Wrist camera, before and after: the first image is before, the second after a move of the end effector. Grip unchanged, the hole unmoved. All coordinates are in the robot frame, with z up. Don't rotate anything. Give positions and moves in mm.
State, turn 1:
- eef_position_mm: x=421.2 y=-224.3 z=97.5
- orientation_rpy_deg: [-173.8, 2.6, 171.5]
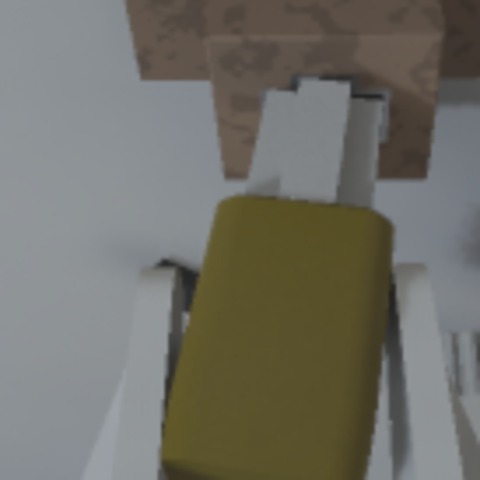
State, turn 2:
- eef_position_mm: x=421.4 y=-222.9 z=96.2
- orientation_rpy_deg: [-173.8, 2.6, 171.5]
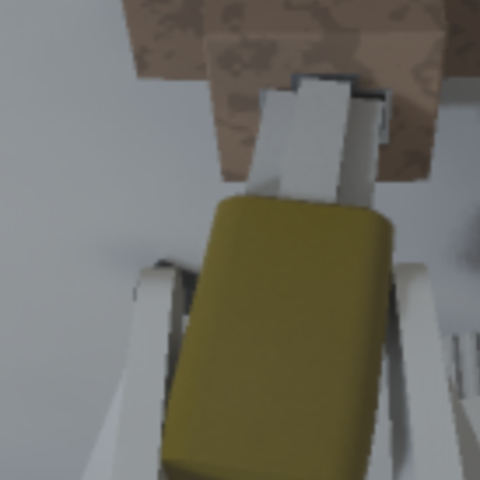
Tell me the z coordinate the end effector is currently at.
96.2 mm
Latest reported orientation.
[-173.8, 2.6, 171.5]
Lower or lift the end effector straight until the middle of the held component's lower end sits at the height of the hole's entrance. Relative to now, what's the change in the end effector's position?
x=0.0 y=0.0 z=-1.1
